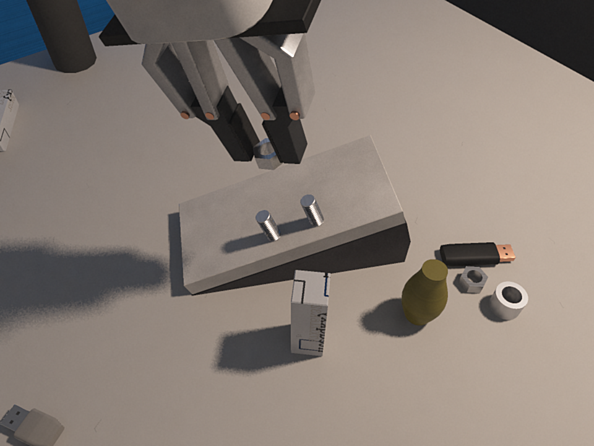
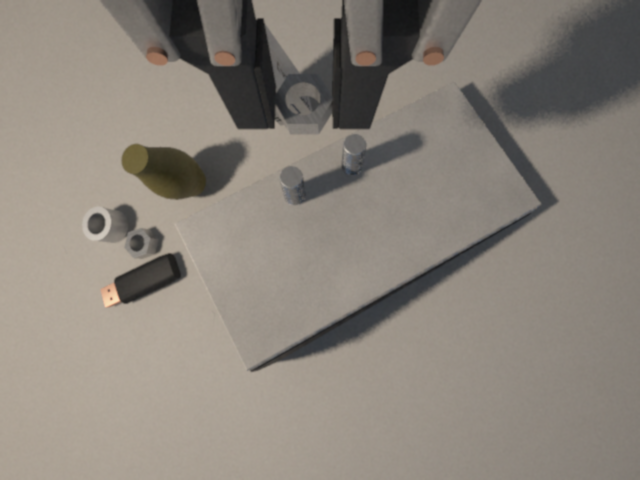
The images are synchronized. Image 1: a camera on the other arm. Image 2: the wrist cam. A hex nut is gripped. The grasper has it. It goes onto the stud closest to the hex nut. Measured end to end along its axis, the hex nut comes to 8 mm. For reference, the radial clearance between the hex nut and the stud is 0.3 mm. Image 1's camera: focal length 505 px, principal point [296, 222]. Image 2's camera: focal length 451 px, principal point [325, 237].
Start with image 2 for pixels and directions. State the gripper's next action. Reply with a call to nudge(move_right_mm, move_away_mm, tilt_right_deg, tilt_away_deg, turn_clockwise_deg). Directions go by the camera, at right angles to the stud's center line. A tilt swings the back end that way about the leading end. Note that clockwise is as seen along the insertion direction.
nudge(-8.2, -3.5, 3, 5, 0)
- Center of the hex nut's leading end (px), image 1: [271, 159]
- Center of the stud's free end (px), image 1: [307, 200]
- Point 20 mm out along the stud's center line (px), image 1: [298, 180]
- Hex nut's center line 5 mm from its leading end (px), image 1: [269, 153]
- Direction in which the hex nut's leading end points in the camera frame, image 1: [0.23, 0.63, 0.74]
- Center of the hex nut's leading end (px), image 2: [305, 111]
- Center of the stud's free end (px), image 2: [291, 176]
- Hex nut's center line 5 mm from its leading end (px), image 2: [303, 104]
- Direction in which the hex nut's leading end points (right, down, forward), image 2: [0.03, 0.16, 0.99]
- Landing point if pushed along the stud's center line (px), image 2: [309, 166]
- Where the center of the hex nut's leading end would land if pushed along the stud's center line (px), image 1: [294, 205]
